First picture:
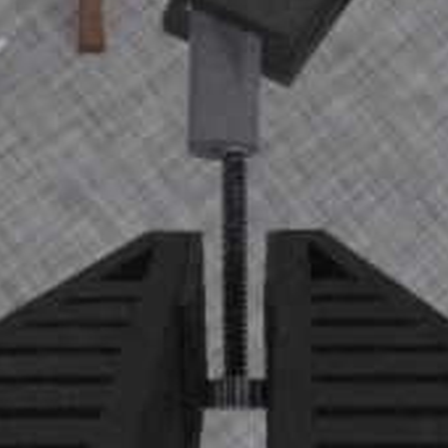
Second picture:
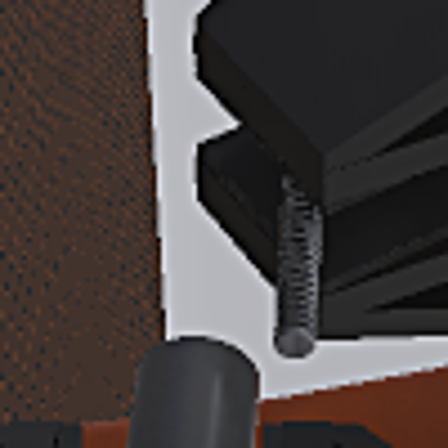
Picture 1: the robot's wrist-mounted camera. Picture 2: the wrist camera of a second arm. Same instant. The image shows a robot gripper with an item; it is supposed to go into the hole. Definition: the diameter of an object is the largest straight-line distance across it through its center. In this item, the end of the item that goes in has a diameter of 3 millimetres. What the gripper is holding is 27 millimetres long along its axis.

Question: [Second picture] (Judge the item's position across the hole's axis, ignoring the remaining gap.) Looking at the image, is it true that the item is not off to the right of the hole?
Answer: No
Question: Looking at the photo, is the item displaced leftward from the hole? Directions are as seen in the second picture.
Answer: No
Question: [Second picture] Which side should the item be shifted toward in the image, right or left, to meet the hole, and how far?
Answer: Left, 6.3 mm
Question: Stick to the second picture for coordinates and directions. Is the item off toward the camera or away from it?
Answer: toward
